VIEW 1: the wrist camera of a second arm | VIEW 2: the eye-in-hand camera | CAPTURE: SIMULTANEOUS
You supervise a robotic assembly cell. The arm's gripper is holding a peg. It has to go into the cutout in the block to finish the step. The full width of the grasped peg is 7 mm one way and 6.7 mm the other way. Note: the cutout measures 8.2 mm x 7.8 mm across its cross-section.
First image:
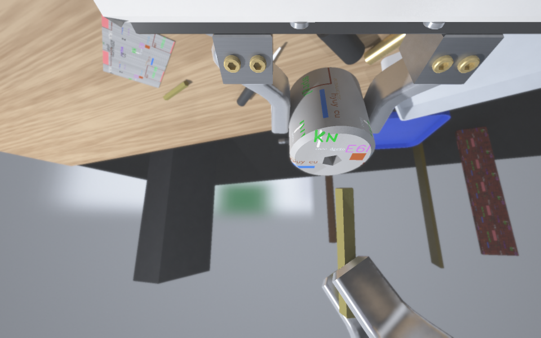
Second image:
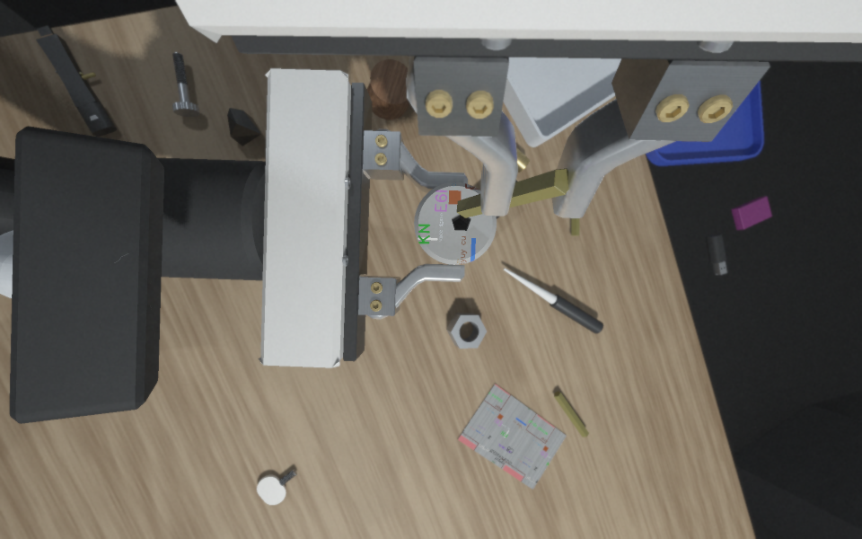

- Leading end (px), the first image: (344, 187)
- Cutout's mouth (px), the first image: (331, 160)
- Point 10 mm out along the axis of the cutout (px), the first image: (334, 181)
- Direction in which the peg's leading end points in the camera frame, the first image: [-0.03, -1.00, 0.03]
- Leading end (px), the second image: (463, 208)
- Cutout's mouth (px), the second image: (461, 221)
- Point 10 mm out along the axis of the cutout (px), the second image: (462, 218)
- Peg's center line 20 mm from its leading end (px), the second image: (496, 199)
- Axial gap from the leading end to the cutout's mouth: 13 mm
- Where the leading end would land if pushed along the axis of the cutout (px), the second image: (462, 213)
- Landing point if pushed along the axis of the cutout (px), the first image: (340, 160)
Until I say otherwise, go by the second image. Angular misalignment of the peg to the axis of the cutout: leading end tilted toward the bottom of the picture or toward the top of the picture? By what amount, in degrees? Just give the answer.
1° down
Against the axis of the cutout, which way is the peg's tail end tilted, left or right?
Right
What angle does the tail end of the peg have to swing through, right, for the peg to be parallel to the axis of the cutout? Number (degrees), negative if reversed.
-29
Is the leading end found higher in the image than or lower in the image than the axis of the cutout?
Higher
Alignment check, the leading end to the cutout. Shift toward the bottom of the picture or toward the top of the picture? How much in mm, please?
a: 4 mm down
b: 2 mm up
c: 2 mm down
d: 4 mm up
a
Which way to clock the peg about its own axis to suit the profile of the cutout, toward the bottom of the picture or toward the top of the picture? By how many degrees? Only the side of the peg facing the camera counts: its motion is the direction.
23° down
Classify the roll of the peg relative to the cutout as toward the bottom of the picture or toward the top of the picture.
Up
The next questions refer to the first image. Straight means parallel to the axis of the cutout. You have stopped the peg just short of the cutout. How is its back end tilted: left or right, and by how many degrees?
Left, 7°
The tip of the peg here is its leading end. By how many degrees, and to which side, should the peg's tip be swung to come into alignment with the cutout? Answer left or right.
7 degrees, left
